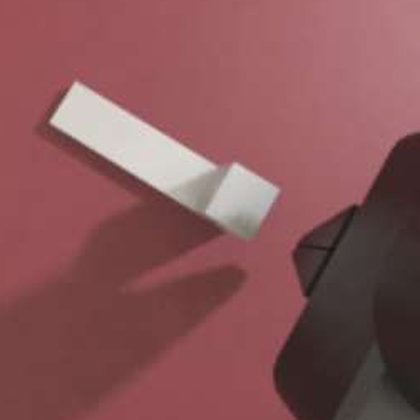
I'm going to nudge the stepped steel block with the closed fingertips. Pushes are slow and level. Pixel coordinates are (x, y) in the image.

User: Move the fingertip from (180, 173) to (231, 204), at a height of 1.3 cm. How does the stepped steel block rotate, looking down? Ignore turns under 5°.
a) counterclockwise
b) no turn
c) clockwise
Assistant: b

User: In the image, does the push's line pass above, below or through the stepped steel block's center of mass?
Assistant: Through it

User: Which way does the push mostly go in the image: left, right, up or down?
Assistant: right
